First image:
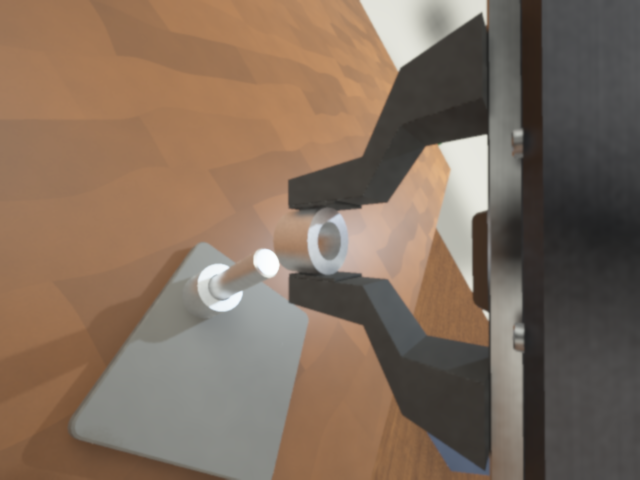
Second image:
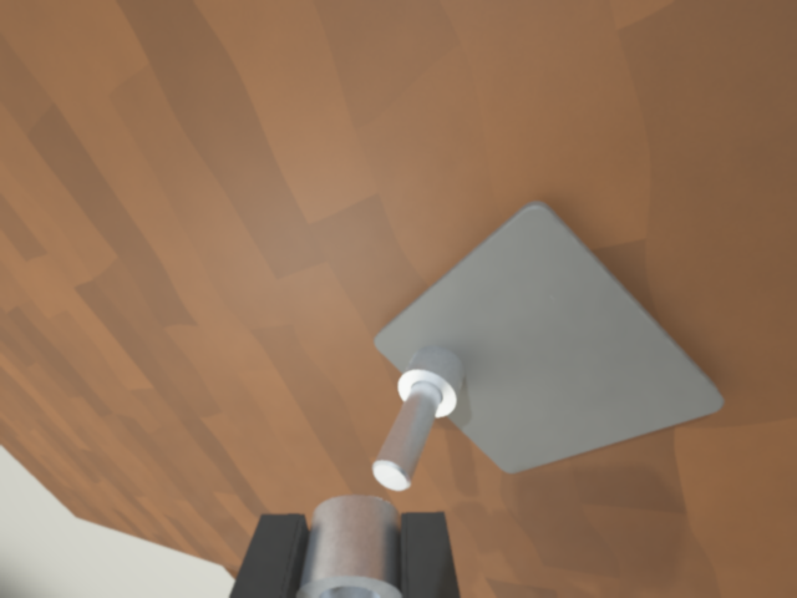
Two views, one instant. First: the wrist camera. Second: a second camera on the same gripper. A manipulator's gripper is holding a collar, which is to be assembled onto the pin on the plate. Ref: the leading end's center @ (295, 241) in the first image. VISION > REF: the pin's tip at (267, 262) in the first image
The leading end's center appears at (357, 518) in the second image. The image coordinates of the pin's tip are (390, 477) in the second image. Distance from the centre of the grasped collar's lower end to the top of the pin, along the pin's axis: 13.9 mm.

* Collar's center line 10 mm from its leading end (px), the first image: (317, 241)
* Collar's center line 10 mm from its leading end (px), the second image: (352, 568)
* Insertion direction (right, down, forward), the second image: [0.37, -0.45, 0.81]
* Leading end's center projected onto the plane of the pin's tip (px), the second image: (380, 468)
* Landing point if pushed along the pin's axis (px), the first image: (271, 254)
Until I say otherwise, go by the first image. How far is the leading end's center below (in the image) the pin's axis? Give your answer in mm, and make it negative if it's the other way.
-2
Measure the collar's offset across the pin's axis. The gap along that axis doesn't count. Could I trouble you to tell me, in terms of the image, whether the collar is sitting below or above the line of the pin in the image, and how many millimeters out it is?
Above, 2 mm
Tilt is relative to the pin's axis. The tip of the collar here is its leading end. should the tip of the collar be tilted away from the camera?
no
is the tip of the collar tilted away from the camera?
yes
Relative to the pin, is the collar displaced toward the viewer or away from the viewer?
Away from the viewer
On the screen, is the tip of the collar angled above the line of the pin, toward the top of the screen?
Yes
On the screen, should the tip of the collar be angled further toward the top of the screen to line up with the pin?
No
